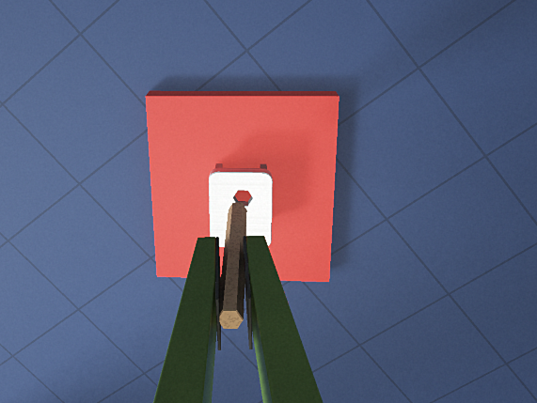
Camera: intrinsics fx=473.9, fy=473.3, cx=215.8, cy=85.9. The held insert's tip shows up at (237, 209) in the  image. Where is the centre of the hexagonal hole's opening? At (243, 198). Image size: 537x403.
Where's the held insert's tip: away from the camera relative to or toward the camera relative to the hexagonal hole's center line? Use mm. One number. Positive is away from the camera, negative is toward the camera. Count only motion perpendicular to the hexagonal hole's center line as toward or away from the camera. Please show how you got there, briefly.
Tip at (237, 209), hexagonal hole at (243, 198)
Gap along the axis ≈ 17.7 mm
Pushed straight in, it lands at (238, 188)
Its miss has a component of 9.9 px toward the camera
Scale that way ≈ 2.08 px/mm
Offset = 9.9 / 2.08 = 4.8 mm
=> -4.8
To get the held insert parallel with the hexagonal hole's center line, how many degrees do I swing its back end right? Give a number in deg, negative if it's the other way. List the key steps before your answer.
Tip at (237, 209)
50 mm back along its center line: (231, 298)
If it were straight, that would be at (232, 298)
The difference has a component of 1.2 px left
At about 3.41 px/mm, that's 1.2 / 3.41 = 0.4 mm
Its back end leans asin(0.4 / 50) = 0° that way
=> 0
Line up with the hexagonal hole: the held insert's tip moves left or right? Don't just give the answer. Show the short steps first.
Tip at (237, 209), hexagonal hole at (243, 198)
Gap along the axis ≈ 17.7 mm
Pushed straight in, it lands at (238, 188)
Its miss has a component of 4.6 px left
Scale that way ≈ 2.32 px/mm
Offset = 4.6 / 2.32 = 2.0 mm
=> Right
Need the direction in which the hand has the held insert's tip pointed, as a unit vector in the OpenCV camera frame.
[0.08, -0.27, 0.96]
